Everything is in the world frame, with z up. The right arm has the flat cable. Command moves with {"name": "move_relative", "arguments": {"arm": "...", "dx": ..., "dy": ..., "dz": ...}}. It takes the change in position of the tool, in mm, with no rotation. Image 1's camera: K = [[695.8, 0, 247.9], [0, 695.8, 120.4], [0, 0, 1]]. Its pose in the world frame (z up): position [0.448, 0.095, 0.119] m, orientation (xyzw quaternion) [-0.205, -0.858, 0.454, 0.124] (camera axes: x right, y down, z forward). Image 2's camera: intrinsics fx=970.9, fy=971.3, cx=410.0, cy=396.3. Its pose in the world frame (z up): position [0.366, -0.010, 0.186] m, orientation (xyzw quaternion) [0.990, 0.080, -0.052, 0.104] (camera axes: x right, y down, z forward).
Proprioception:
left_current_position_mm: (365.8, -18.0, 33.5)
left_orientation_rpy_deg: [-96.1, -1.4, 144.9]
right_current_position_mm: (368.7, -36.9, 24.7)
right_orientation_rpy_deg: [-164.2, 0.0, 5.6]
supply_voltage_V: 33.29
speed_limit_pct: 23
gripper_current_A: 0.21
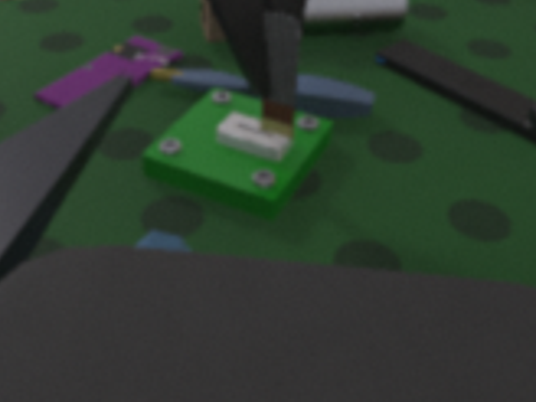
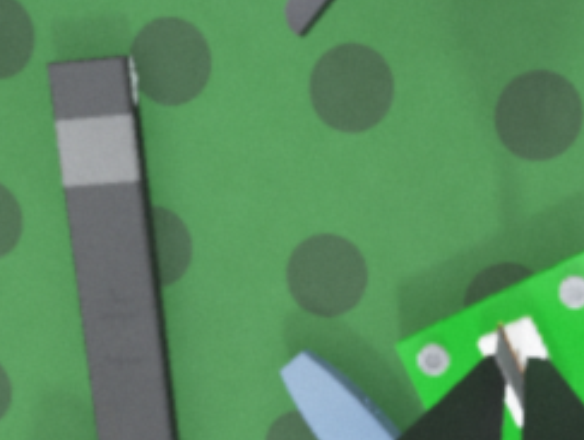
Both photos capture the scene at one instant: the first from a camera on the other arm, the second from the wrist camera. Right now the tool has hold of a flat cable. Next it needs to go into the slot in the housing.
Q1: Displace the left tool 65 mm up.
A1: {"name": "move_relative", "arguments": {"arm": "left", "dx": 0.0, "dy": 0.0, "dz": 65.0}}
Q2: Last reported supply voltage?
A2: 33.29 V
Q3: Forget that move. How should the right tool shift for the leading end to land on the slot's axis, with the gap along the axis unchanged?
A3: {"name": "move_relative", "arguments": {"arm": "right", "dx": 3.7, "dy": -5.4, "dz": 0.0}}
